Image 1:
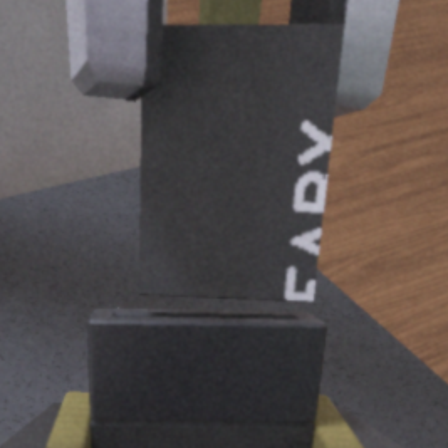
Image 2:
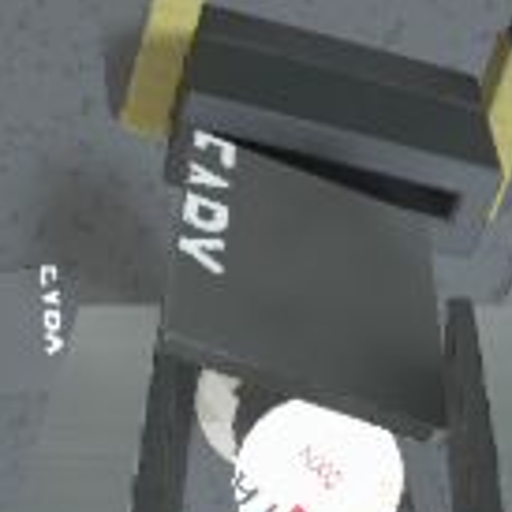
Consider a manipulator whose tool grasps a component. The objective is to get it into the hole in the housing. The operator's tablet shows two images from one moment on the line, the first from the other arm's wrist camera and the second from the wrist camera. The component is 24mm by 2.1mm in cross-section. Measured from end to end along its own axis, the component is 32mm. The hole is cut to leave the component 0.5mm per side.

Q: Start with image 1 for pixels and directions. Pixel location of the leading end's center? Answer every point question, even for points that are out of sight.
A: (224, 297)
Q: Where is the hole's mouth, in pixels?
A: (205, 315)
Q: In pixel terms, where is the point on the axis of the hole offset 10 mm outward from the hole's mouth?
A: (208, 240)
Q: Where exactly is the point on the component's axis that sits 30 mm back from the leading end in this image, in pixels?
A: (240, 46)
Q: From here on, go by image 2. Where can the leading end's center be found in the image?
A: (309, 183)
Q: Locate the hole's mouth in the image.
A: (334, 179)
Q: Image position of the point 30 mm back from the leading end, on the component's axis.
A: (308, 377)
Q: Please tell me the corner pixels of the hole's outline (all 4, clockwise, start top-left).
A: (214, 134), (459, 197), (449, 223), (206, 162)
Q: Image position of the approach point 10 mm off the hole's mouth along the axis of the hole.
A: (337, 232)
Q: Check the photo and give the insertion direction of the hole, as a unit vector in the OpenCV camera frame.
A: [-0.02, -0.53, 0.85]
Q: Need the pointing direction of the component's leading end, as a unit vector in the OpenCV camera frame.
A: [0.00, -0.55, 0.84]
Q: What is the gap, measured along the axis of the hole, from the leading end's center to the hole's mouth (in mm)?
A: 2.5 mm
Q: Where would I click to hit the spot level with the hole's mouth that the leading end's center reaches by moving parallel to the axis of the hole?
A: (309, 170)
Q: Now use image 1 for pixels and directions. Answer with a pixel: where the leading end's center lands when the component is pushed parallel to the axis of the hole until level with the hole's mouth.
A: (223, 316)
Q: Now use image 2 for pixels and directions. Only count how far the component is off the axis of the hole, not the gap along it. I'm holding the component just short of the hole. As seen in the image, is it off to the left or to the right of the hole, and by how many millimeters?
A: To the left, 2.4 mm
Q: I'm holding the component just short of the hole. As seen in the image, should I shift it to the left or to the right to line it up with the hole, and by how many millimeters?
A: To the right, 2.4 mm
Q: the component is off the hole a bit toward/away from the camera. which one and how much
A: toward, 1.2 mm
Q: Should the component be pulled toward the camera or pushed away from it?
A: pushed
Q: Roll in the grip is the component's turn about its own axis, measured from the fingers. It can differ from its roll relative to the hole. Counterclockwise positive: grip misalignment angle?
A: -24°
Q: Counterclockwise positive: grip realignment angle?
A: +24°
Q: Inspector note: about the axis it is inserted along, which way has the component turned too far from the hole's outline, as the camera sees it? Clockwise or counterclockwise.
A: clockwise
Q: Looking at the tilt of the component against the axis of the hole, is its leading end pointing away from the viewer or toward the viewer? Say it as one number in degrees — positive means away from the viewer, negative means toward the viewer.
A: -1
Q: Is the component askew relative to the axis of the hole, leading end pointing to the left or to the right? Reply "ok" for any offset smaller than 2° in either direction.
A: ok
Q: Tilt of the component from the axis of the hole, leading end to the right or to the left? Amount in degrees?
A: right, 1°
